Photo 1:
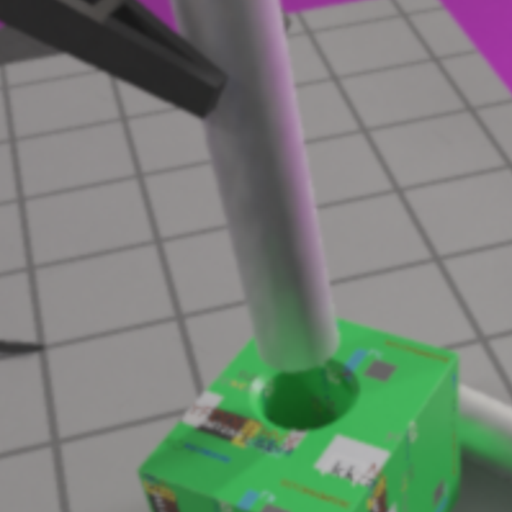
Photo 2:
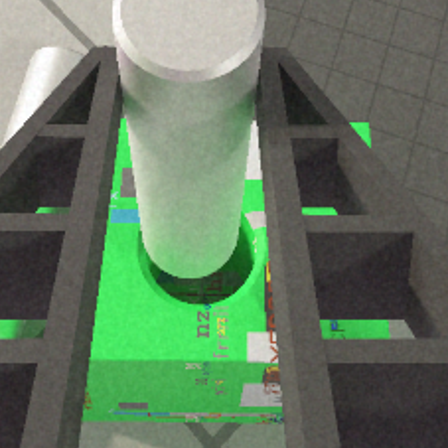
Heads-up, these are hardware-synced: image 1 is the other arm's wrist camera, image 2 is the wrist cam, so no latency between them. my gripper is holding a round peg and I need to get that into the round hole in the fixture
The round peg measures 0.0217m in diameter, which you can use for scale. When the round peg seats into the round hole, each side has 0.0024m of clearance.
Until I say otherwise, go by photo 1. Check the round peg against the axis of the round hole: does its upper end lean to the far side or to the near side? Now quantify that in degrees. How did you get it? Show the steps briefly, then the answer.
Bottom at (299, 348)
50 mm back along its center line: (263, 180)
If it were straight, that would be at (275, 183)
The difference has a component of 4.8 px to the far side
At about 2.38 px/mm, that's 4.8 / 2.38 = 2.0 mm
Its upper end leans asin(2.0 / 50) = 2° that way, so its bottom points to the near side
So: 2 degrees to the far side

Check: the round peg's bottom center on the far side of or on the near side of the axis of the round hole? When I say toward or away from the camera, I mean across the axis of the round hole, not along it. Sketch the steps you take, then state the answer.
Photo 1: bottom at (299, 348), round hole at (304, 392)
Photo 2: bottom at (190, 229), round hole at (201, 244)
Let g be the gap along the axis, d the offset away from photo 1's camera, and s the offset to the right in photo 1
s ≈ 0.3 mm
In photo 1 it looks 11.8 mm out along the axis: 0.73 g + 0.68 d = 11.8
In photo 2 it looks 3.0 mm out along the axis: 0.33 g - 0.56 d + 0.76 s = 3.0
Solving: g = 13.4 mm, d = 3.0 mm
So: Far side

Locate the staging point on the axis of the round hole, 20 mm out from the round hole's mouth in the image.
(296, 336)

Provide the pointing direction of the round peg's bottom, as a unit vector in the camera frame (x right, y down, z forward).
[0.09, 0.68, 0.72]

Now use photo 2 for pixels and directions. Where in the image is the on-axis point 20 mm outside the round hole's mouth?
(202, 212)

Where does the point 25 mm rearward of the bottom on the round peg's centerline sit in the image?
(190, 192)

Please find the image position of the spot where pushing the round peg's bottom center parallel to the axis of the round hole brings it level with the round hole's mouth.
(190, 250)

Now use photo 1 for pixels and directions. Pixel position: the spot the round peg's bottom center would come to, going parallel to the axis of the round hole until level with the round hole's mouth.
(304, 384)
